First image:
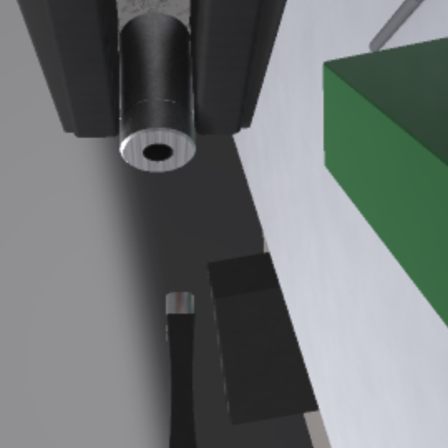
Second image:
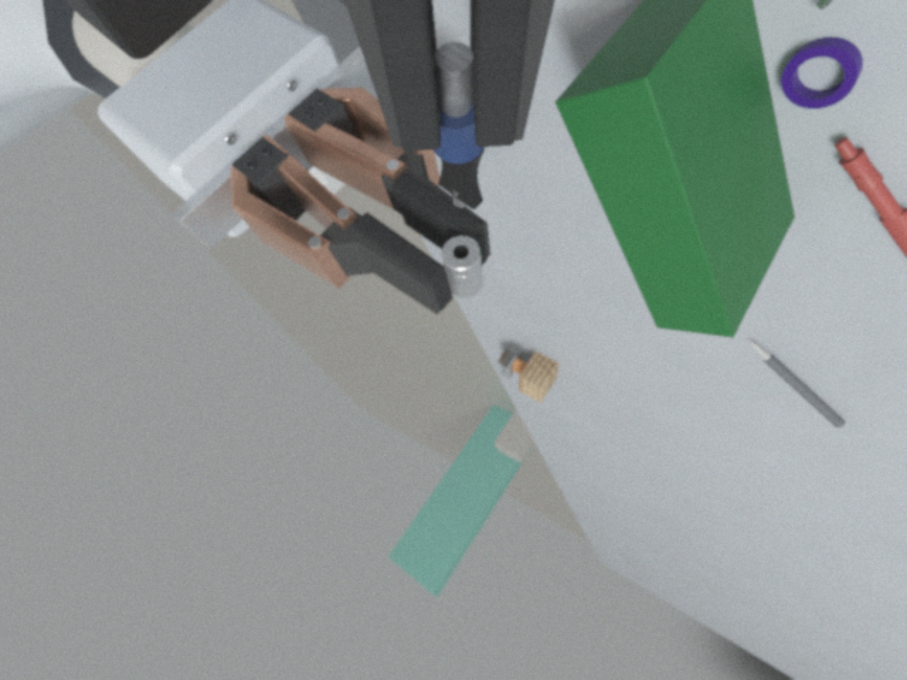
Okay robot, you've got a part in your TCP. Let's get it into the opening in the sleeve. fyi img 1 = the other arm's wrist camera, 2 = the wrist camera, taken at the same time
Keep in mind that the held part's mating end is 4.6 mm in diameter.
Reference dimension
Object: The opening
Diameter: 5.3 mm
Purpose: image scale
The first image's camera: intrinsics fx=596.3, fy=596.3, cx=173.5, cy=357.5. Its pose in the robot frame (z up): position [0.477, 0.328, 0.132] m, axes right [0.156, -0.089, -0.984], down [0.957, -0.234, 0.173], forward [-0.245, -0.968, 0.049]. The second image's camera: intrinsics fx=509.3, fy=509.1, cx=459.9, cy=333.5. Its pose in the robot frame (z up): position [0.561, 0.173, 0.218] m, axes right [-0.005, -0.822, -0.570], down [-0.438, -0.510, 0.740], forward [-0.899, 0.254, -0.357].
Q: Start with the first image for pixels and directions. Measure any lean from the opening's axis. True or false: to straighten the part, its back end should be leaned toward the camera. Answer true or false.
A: true
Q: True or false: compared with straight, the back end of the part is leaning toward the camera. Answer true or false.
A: false
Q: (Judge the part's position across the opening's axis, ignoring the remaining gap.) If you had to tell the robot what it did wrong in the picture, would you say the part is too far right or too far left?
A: I'd say it's too far right.
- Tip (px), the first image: (179, 295)
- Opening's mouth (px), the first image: (158, 152)
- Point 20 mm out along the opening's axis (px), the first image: (161, 255)
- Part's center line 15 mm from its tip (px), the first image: (181, 382)
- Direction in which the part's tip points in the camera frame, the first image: [-0.02, -0.99, 0.16]
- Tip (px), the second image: (461, 200)
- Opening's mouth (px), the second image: (460, 252)
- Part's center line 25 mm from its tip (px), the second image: (458, 147)
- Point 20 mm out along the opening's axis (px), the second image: (456, 220)
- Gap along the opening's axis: 27.2 mm
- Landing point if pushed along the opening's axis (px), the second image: (466, 246)
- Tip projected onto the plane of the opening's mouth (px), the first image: (174, 153)
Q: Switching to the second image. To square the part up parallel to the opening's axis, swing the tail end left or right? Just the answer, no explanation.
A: Left
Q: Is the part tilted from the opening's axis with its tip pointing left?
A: Yes
